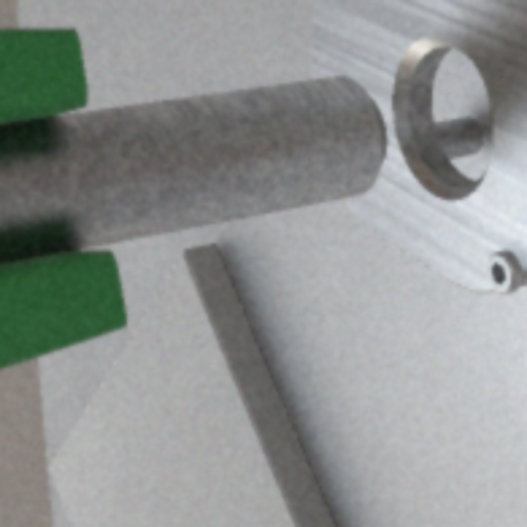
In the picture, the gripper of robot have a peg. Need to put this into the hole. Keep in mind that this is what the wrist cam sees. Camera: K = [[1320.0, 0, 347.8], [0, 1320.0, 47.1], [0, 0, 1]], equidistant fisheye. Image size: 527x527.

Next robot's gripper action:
It's lined up and straight, so push it straight in.
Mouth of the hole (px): [440, 119]
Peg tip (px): [364, 133]
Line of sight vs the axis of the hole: 53.9°
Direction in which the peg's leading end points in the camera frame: [0.84, -0.11, 0.54]
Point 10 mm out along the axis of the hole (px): [361, 133]
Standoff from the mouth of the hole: 9 mm
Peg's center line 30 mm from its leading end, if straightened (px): [89, 180]
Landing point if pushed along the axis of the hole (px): [436, 119]
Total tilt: 0.3°
